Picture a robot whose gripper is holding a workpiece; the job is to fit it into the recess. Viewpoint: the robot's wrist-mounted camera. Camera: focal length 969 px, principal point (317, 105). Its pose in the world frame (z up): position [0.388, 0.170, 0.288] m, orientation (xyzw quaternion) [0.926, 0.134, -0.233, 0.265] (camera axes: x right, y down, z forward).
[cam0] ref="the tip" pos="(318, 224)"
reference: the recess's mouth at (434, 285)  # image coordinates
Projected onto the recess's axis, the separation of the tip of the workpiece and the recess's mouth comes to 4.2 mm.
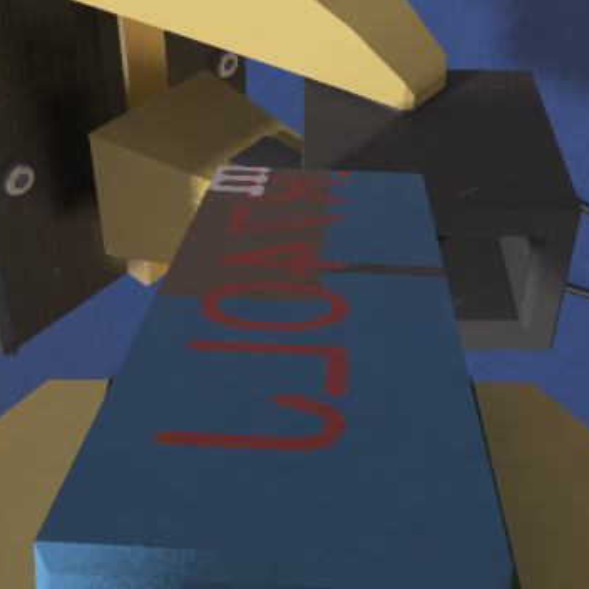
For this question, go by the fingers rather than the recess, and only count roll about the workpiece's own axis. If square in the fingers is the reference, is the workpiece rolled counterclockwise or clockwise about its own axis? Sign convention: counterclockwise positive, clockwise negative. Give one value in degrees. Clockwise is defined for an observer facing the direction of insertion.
-1
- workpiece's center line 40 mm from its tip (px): (292, 464)

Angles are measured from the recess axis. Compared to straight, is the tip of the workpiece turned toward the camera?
No

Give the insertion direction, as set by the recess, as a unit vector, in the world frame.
[-0.52, 0.00, -0.86]

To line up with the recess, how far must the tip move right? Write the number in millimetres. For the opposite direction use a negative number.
11.2

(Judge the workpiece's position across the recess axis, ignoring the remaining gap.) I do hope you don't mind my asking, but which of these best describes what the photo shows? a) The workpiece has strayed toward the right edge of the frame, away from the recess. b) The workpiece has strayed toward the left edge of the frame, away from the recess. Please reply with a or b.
b

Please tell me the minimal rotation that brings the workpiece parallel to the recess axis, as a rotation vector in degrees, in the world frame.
[18, 5, -11]

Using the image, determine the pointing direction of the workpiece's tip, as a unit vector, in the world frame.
[-0.40, -0.35, -0.84]
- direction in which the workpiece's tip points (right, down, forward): [0.04, -0.22, 0.97]
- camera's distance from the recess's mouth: 10.7 cm

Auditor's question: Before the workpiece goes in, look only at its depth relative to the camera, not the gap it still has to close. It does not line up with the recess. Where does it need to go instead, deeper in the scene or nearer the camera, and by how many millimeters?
Deeper in the scene, 13.7 mm

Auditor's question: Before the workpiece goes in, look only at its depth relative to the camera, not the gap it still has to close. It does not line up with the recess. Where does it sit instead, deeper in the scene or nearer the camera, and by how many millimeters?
Nearer the camera, 13.7 mm

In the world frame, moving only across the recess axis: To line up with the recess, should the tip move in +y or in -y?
-y
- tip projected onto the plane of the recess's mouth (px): (318, 196)
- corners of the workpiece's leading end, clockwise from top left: (228, 171), (412, 179), (407, 275), (227, 268)
